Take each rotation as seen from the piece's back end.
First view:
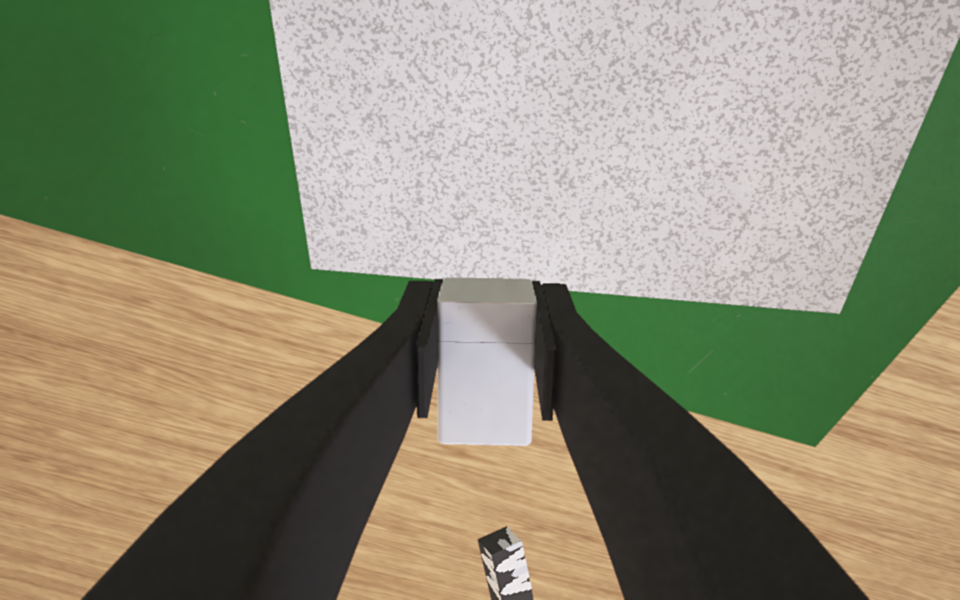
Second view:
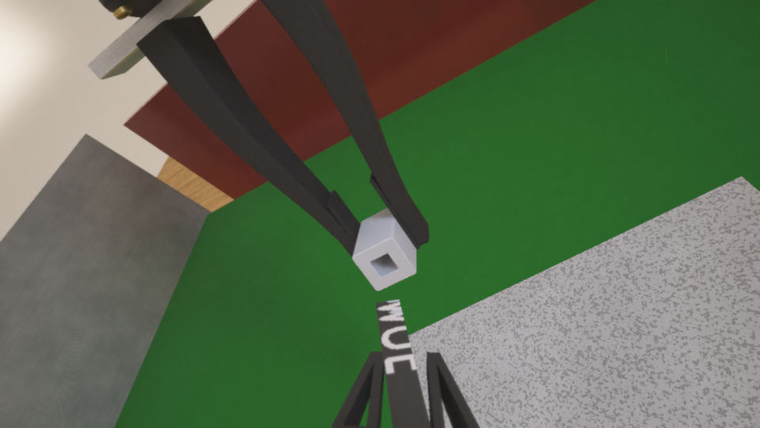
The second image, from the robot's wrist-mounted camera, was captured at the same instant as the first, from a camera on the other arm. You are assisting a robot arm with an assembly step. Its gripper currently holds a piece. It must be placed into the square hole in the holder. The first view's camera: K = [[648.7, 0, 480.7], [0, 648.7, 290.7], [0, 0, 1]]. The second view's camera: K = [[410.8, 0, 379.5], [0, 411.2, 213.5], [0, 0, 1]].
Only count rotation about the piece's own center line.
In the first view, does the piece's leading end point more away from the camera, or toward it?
toward
